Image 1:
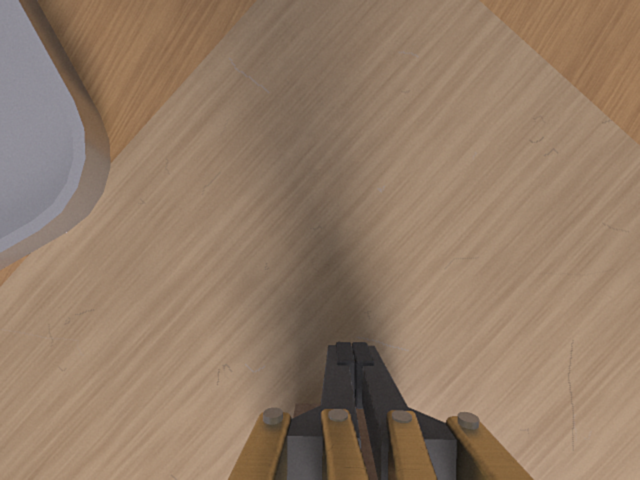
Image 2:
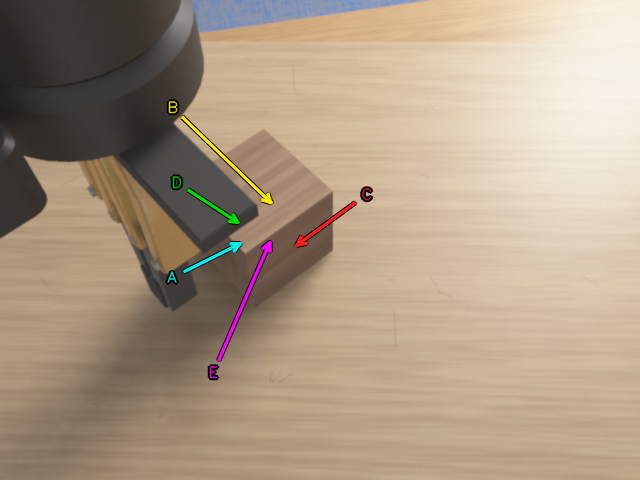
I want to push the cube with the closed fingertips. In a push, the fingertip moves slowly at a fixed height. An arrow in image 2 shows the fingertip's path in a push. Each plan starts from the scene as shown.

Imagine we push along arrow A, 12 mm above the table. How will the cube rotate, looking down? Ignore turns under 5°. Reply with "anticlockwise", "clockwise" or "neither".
neither

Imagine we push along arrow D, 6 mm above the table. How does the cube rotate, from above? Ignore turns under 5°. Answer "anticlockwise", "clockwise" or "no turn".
no turn

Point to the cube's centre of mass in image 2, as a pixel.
(259, 218)
